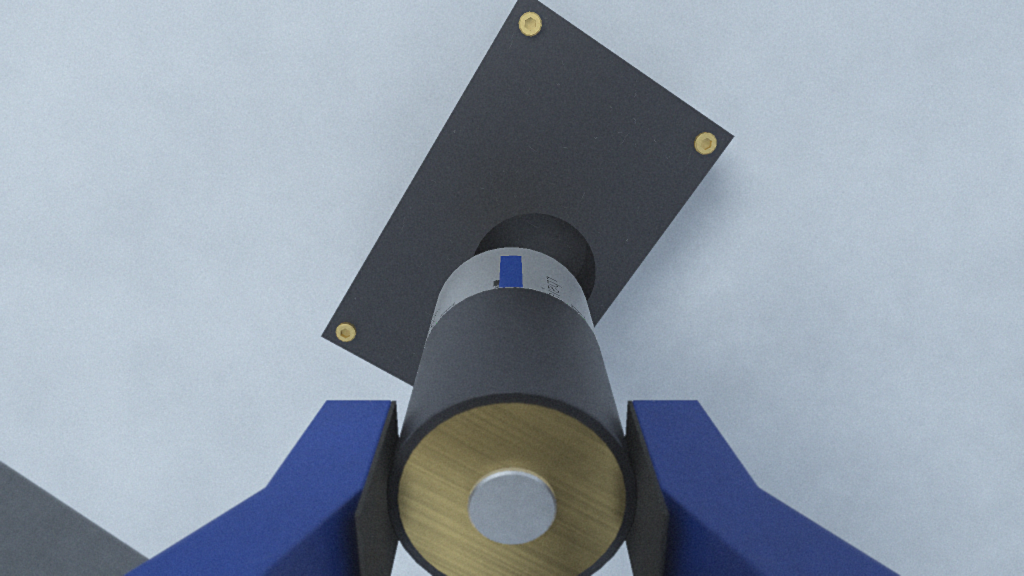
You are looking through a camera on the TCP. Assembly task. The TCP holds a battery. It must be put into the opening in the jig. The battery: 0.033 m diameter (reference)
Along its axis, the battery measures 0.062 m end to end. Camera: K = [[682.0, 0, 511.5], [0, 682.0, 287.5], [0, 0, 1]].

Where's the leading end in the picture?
x=511, y=320
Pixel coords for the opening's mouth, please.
x=533, y=273
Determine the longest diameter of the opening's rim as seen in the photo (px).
124 px
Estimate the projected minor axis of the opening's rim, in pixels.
117 px
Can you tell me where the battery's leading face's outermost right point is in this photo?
x=588, y=316
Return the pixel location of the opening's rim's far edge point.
x=535, y=330
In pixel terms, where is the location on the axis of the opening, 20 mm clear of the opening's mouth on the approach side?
x=535, y=300
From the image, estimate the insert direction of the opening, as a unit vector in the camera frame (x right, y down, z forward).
[0.00, -0.35, 0.94]
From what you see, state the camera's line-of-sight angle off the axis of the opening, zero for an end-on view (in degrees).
19°
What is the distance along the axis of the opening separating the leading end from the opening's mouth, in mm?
42.6 mm
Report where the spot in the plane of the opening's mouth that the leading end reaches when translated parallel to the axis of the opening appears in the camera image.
x=511, y=259
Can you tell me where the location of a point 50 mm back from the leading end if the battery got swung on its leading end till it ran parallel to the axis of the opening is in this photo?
x=511, y=454
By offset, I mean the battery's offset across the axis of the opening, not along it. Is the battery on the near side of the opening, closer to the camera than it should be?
Yes
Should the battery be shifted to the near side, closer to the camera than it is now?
No
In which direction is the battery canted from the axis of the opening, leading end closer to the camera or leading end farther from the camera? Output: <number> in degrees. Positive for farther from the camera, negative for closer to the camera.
0
